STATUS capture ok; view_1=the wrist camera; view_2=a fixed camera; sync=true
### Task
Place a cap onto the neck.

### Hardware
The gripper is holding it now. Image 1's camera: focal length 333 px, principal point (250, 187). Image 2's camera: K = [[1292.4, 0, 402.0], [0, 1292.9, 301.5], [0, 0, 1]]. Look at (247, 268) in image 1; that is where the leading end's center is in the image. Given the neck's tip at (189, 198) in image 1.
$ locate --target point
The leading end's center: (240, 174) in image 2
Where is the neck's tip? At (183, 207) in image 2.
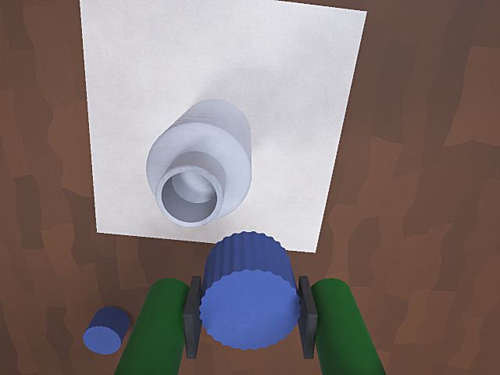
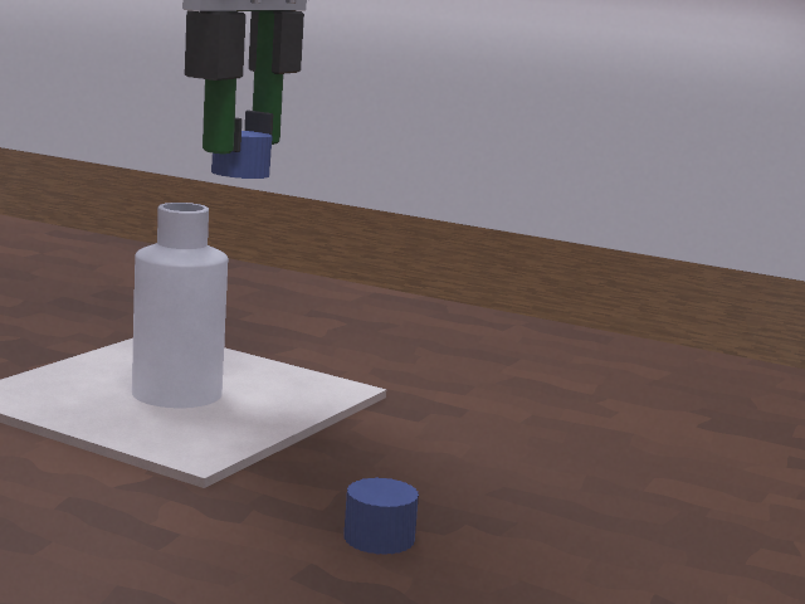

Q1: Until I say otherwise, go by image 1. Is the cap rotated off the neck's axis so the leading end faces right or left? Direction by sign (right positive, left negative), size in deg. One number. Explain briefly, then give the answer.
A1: Leading end at (247, 268)
10 mm back along its center line: (249, 288)
If it were straight, that would be at (247, 288)
The difference has a component of 1.4 px right
At about 3.3 px/mm, that's 1.4 / 3.3 = 0.4 mm
Its tail end leans asin(0.4 / 10) = 2° that way, so its leading end points left
=> -2

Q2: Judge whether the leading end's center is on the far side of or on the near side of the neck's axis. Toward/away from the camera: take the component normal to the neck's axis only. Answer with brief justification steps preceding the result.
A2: Image 1: leading end at (247, 268), neck at (189, 198)
Image 2: leading end at (240, 174), neck at (183, 207)
Let g be the gap along the axis, d the offset away from image 1's camera, and s the offset to the right in image 1
s ≈ 23.8 mm
In image 1 it looks 14.3 mm out along the axis: 0.44 g + 0.88 d - 0.2 s = 14.3
In image 2 it looks 17.2 mm out along the axis: 0.98 g - 0.13 d + 0.14 s = 17.2
Solving: g = 16.0 mm, d = 13.7 mm
=> far side
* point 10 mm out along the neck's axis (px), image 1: (184, 210)
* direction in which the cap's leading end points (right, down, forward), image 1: [-0.04, -0.38, 0.93]
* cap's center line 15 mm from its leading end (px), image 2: (242, 143)
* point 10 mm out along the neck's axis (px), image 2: (184, 186)
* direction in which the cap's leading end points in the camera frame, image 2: [-0.09, 0.97, 0.22]
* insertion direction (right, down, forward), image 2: [-0.08, 0.96, 0.26]
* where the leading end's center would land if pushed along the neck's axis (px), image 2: (238, 206)
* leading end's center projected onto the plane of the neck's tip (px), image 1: (248, 242)

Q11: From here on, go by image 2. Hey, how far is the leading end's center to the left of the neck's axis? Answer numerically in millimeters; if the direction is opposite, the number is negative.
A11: -26.3

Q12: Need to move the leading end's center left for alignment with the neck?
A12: yes

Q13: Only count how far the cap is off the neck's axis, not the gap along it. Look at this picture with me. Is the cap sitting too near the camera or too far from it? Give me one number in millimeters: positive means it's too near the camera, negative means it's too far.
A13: -8.4 mm
